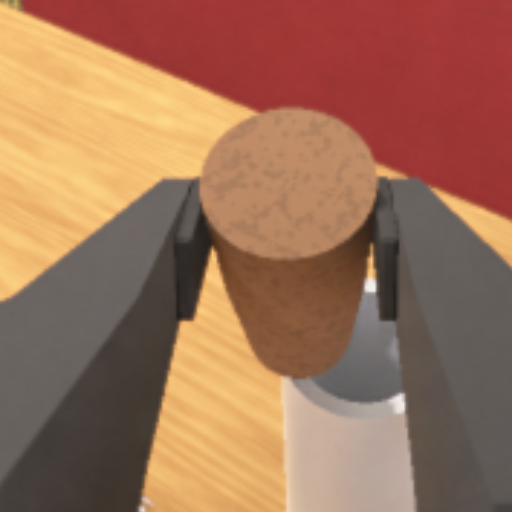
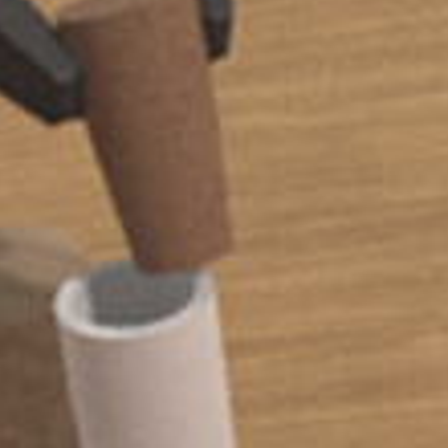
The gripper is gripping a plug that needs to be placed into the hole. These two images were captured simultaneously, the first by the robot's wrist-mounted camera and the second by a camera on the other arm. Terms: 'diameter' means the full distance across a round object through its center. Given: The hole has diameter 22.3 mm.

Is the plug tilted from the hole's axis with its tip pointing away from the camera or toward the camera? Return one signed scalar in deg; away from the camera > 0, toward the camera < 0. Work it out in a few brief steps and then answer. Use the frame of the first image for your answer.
If it were straight, the plug would be seen about 37° from end-on
It's seen about 25° from end-on
Its top leans 37 - 25 = 12° toward the camera, so its tip points away from the camera
So: 12
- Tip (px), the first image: (299, 327)
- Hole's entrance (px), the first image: (363, 343)
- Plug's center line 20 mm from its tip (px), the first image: (295, 269)
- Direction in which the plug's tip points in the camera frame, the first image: [0.01, 0.67, 0.74]
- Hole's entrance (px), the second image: (134, 294)
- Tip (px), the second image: (184, 255)
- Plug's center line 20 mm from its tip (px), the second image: (157, 144)
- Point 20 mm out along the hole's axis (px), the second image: (117, 191)
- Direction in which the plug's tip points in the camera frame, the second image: [0.24, 0.85, 0.47]
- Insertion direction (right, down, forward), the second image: [0.14, 0.75, 0.64]
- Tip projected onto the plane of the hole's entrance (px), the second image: (186, 273)
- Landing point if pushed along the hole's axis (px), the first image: (300, 340)
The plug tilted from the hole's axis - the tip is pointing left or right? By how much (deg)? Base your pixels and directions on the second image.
5 deg right
